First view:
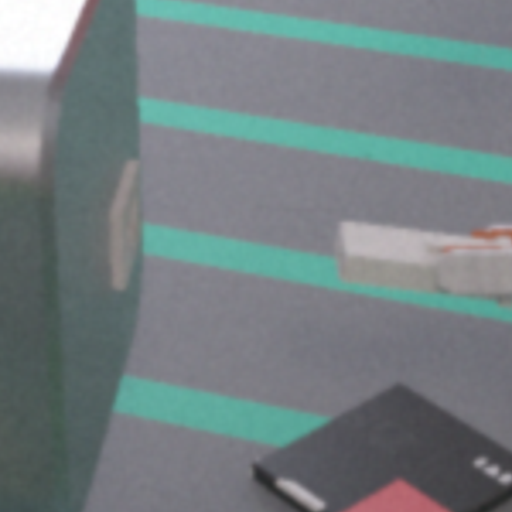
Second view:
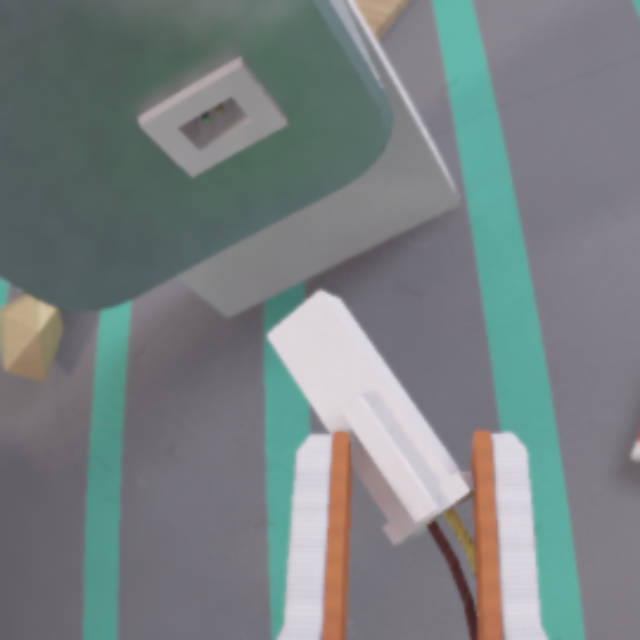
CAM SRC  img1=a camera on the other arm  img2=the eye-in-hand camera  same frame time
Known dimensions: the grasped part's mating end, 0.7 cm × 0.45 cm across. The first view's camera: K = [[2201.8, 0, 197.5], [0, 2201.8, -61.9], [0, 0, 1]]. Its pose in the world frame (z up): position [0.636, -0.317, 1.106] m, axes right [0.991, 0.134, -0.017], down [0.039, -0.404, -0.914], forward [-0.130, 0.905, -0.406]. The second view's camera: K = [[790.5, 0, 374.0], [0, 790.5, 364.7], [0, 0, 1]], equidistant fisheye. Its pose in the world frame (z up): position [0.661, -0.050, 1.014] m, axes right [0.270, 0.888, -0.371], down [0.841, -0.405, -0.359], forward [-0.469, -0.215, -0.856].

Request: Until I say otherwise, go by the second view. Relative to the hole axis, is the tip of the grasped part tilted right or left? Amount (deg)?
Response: 17° left

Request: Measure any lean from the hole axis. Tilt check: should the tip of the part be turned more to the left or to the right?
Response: right

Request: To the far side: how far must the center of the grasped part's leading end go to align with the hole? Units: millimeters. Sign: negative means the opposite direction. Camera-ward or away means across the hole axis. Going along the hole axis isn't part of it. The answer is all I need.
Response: -3

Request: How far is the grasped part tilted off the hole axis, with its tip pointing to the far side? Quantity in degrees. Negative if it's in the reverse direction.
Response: -8

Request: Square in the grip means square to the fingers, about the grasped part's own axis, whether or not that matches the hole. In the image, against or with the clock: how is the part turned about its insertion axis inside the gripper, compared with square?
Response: against the clock

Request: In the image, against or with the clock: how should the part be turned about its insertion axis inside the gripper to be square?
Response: with the clock

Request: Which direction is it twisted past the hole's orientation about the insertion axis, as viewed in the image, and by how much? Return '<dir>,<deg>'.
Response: counterclockwise,5

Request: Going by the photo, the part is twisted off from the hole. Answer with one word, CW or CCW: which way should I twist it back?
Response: CW
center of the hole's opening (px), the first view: (132, 224)
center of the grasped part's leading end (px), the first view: (339, 250)
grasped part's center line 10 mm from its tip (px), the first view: (412, 260)
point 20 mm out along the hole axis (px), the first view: (285, 233)
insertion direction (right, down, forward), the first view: [-0.99, -0.04, 0.13]
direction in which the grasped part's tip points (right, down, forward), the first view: [-0.97, -0.15, -0.18]
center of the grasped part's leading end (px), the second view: (302, 315)
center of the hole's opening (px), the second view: (215, 124)
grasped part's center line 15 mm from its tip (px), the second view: (386, 439)
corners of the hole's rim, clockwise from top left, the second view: (177, 128), (231, 96), (252, 121), (199, 151)
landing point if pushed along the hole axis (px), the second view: (253, 132)
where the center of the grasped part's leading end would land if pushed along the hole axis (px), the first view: (136, 239)
